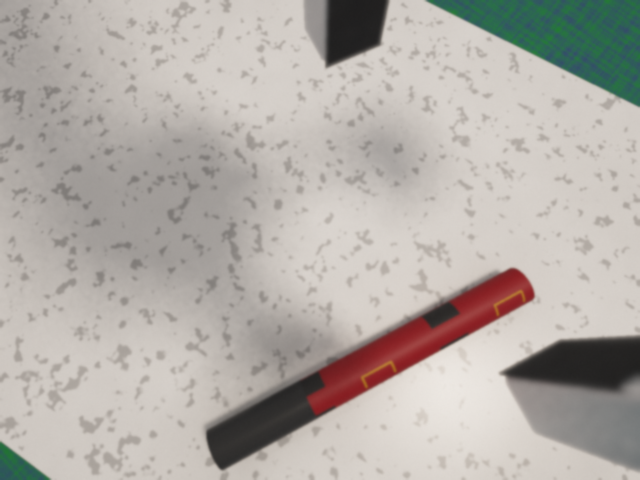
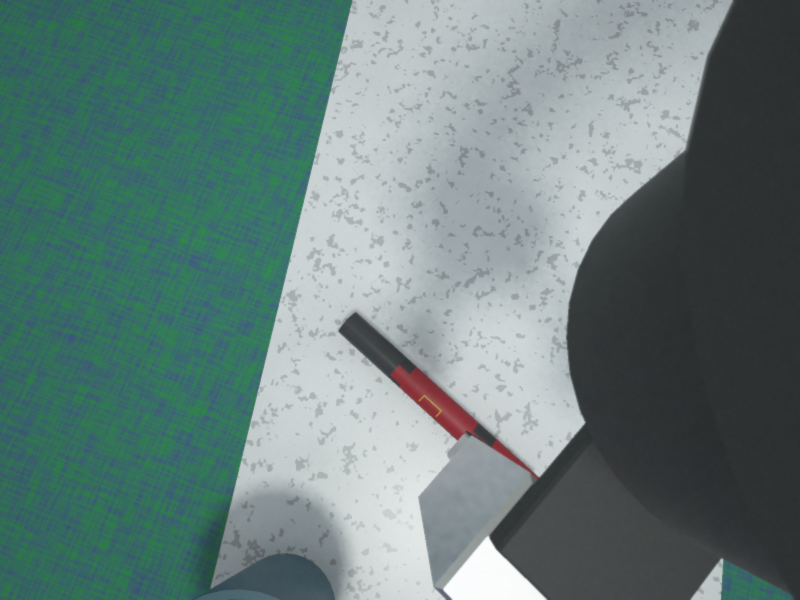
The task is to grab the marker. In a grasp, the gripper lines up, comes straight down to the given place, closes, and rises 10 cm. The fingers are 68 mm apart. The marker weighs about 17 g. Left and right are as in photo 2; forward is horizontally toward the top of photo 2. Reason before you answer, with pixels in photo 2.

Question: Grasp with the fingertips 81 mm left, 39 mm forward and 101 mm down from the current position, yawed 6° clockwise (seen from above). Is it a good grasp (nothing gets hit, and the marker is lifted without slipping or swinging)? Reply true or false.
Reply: Open fingertips: (307, 351) and (394, 277)
Their height above the table: 8 mm
Way in: clear.
The fingers overlap it by 8 mm from their tips.
Width at the pads: 16 mm
Once gripped, the pads press on it head-on.
Weight: about 17 g
Center of mass: (435, 402), 68 mm horizontally from the middle of where it's gripped
The pads can hold that.
Answer: true
